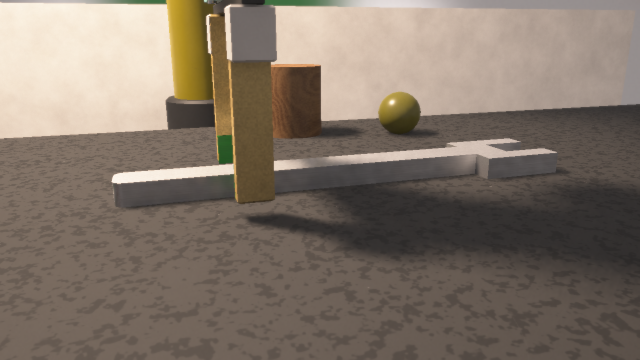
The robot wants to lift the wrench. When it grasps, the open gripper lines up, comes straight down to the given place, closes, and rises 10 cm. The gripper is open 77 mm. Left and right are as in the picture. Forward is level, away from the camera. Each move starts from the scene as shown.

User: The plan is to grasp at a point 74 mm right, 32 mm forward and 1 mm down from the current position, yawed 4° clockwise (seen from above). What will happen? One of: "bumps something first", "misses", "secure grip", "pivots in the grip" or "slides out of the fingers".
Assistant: secure grip

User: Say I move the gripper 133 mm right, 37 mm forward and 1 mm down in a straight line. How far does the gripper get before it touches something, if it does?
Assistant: All the way

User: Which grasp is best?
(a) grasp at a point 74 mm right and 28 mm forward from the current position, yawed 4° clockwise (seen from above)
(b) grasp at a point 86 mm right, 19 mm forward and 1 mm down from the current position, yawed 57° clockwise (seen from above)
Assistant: (a)

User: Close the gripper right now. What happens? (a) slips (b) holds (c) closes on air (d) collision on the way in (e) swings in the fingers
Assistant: e

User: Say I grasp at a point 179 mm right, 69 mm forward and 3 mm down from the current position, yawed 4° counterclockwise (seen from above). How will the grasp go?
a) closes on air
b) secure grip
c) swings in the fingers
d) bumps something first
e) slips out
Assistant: c

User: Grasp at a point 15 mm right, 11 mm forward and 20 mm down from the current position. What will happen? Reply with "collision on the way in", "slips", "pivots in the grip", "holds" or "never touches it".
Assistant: collision on the way in

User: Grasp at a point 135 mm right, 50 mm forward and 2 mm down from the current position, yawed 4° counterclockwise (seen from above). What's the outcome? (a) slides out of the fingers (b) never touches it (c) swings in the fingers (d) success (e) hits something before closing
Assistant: c
